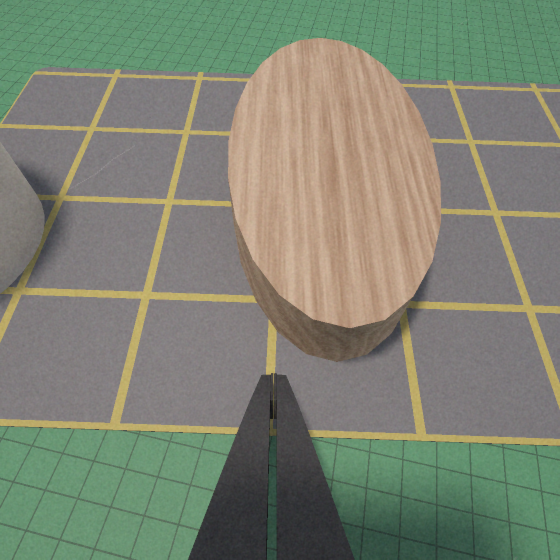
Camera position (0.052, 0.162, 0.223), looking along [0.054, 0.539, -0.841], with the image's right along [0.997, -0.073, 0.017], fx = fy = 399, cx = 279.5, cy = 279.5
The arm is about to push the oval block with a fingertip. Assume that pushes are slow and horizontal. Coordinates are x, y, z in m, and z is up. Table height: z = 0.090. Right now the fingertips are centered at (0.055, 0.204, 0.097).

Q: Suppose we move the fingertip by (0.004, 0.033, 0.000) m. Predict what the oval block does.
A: It slides along with almost no turn.
